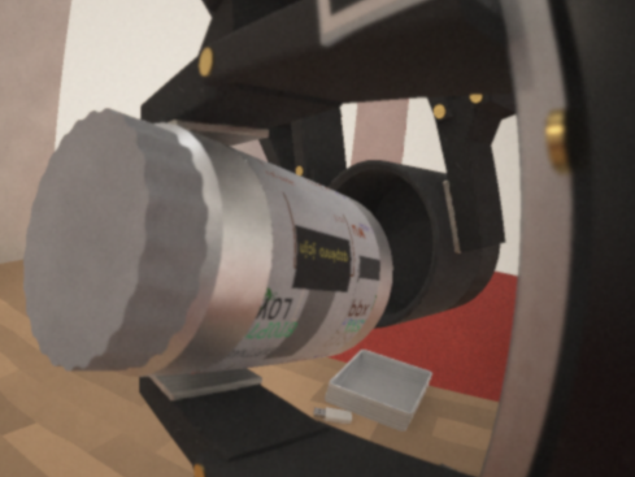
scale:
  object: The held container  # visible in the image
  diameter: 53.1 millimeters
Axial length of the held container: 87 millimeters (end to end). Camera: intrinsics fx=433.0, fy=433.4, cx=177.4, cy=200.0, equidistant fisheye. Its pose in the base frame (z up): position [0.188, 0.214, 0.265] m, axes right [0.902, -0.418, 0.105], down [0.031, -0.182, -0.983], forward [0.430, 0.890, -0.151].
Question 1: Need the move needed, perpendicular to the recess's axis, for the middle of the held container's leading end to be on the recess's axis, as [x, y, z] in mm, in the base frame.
[0.2, 2.3, 9.4]

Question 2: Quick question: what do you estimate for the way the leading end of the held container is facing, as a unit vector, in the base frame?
[0.96, 0.19, -0.21]

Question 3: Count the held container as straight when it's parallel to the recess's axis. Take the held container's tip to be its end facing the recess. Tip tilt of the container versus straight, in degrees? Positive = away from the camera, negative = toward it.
+14°

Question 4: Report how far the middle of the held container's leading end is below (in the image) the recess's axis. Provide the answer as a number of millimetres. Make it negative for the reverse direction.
9.7

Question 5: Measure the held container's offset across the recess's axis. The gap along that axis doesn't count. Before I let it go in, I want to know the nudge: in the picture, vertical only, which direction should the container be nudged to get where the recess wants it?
Up

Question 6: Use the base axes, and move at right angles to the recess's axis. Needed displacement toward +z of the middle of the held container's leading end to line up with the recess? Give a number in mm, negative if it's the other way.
9.4

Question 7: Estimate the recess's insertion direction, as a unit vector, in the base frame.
[1.00, 0.00, -0.02]

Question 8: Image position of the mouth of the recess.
[367, 244]

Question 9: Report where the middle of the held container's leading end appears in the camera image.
[319, 275]

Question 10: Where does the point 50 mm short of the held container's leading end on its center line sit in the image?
[210, 259]

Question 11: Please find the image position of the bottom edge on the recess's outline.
[368, 319]

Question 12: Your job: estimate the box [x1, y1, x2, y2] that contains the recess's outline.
[316, 169, 429, 319]

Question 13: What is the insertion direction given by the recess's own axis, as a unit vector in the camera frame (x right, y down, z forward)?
[0.90, 0.05, 0.43]

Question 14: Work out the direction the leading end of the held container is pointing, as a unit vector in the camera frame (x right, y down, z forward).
[0.76, 0.20, 0.61]

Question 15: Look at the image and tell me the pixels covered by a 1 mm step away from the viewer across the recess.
2.1

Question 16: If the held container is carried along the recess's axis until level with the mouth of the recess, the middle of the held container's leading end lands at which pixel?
[366, 271]

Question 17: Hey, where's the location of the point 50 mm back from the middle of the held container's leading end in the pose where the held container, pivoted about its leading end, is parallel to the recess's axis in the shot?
[181, 283]
